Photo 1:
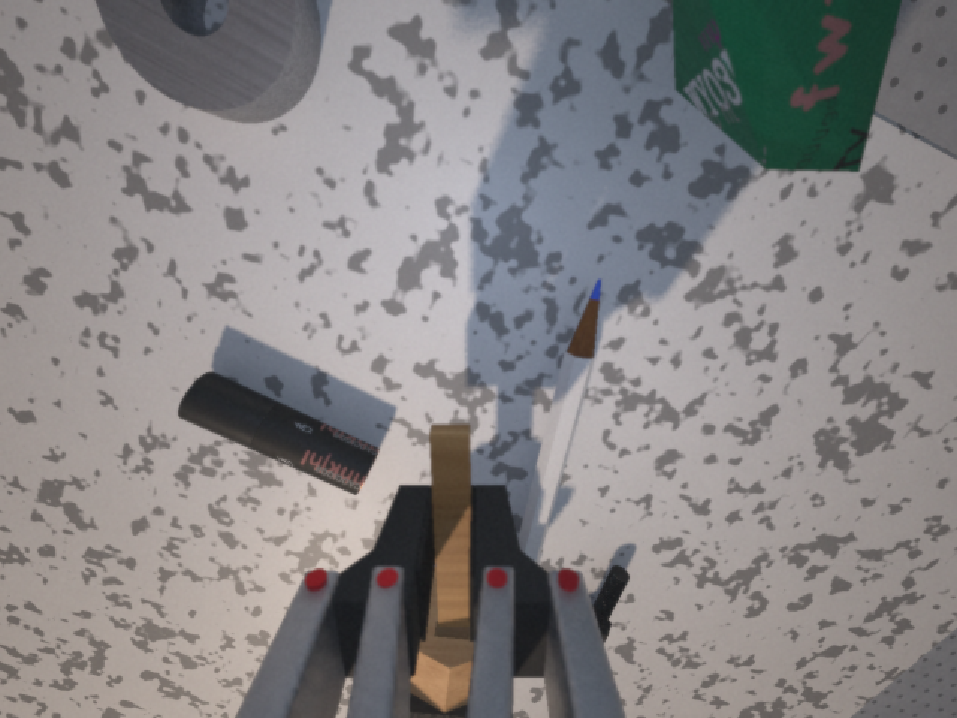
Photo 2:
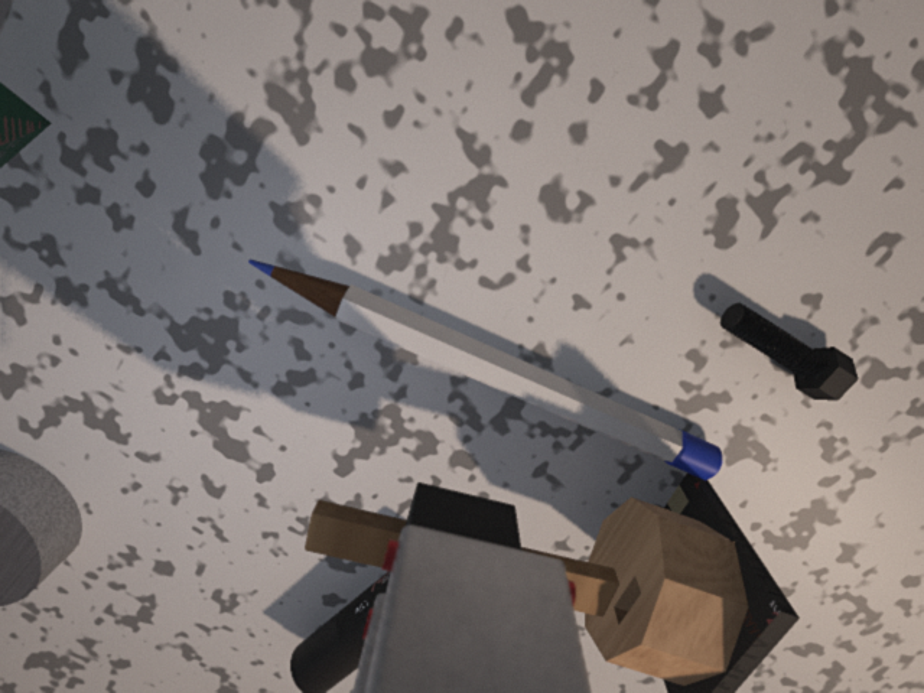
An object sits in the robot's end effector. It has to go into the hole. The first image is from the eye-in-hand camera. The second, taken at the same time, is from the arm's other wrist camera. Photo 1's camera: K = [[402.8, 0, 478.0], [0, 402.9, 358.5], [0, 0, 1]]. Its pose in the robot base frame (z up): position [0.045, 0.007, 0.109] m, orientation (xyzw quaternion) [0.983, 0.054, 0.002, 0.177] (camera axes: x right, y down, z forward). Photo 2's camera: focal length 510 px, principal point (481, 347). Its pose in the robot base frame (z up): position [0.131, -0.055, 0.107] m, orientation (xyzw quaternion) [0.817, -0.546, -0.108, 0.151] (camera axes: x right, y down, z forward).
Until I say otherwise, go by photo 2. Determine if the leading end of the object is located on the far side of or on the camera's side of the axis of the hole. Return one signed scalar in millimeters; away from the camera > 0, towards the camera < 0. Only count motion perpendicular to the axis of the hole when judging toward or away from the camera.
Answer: -0.7
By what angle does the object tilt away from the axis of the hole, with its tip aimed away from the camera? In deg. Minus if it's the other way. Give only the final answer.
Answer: -4
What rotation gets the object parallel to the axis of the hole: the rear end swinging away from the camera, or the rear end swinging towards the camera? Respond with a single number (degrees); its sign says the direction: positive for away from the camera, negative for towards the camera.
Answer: -4
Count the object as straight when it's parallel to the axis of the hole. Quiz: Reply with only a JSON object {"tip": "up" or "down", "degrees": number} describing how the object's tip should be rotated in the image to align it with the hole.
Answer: {"tip": "down", "degrees": 5}
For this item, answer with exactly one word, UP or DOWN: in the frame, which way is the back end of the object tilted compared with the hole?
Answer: DOWN
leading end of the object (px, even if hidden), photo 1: (455, 620)
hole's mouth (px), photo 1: (452, 630)
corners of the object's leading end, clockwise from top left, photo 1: (441, 614), (470, 614), (470, 626), (440, 626)
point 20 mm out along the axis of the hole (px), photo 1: (457, 586)
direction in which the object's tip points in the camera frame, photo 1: [0.00, 0.94, 0.35]
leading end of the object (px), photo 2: (609, 592)
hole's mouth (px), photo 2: (627, 600)
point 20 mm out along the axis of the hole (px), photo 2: (552, 575)
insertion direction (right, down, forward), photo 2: [0.93, 0.36, 0.13]
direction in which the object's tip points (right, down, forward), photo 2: [0.96, 0.26, 0.10]
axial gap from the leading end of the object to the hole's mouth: 5.1 mm
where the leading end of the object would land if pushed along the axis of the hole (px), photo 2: (628, 599)
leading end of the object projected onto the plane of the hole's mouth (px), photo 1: (454, 631)
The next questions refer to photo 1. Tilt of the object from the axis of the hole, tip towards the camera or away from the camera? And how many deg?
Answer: 1° away
